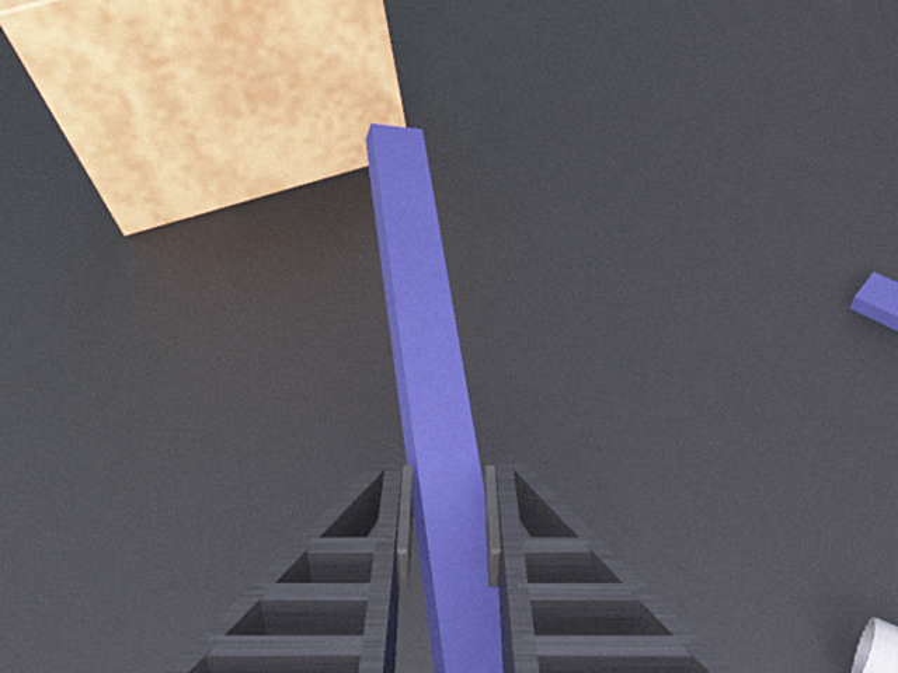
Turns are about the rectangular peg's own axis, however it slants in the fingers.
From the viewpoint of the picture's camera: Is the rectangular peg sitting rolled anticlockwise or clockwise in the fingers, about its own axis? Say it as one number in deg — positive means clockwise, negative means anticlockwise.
19

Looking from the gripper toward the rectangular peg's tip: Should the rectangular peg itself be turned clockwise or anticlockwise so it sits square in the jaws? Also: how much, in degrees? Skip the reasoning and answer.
19 degrees anticlockwise

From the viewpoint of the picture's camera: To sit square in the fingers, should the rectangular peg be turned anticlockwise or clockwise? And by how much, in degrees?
19 degrees anticlockwise
